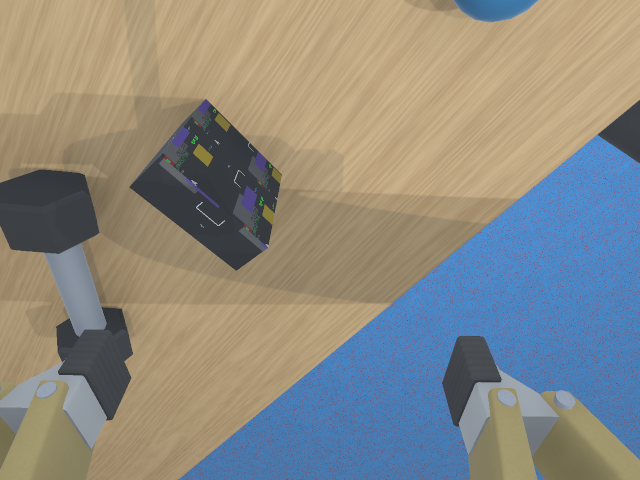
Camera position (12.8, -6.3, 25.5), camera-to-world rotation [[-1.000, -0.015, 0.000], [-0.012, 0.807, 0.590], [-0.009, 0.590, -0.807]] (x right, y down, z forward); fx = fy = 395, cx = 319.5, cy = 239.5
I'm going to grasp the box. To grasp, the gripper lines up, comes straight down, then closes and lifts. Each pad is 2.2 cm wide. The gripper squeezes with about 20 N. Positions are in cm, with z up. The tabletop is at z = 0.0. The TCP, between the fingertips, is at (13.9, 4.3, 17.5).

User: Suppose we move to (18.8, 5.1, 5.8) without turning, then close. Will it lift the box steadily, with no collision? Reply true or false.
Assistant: true

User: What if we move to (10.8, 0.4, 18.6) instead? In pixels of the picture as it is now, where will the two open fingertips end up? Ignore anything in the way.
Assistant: (185, 290) and (623, 298)

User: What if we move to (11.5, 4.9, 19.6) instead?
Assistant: (182, 429) and (546, 435)

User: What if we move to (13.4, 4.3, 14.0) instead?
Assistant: (171, 280) and (437, 285)

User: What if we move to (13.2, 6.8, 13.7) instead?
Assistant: (188, 320) and (429, 324)

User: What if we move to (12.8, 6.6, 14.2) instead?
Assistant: (194, 324) and (443, 328)

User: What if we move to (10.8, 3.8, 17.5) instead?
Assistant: (214, 345) and (548, 351)

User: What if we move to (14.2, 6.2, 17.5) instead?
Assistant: (127, 388) and (427, 393)
